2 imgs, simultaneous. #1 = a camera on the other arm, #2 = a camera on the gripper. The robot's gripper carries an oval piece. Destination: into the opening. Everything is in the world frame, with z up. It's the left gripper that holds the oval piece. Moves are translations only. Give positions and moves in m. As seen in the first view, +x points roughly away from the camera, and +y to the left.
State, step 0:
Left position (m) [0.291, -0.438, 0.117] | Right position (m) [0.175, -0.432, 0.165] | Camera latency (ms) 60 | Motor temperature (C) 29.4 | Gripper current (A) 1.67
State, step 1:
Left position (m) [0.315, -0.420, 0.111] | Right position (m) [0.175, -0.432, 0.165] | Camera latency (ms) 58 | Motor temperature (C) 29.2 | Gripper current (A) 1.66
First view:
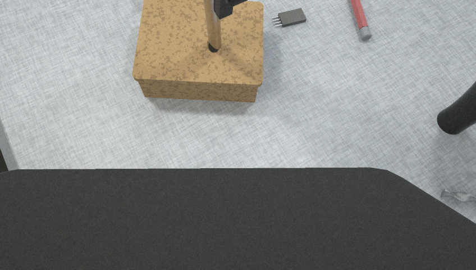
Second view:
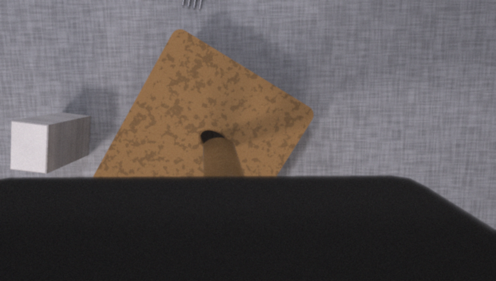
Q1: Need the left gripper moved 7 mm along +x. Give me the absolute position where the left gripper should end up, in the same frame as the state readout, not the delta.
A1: [0.322, -0.420, 0.111]
